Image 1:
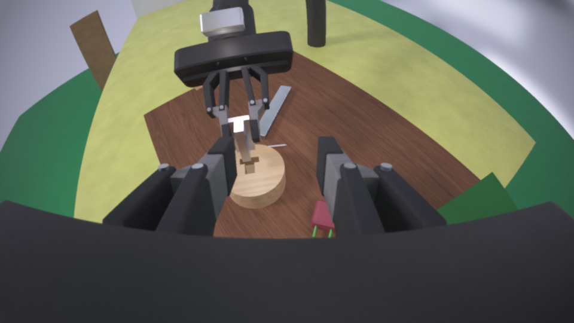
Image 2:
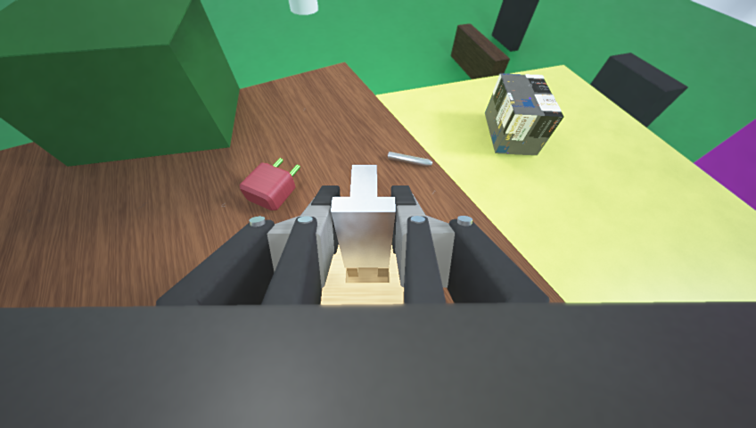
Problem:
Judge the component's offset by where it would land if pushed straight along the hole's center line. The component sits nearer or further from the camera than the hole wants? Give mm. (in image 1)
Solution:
Further, 1.0 mm.
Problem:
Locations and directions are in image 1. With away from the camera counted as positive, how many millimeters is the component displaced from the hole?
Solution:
1.0 mm
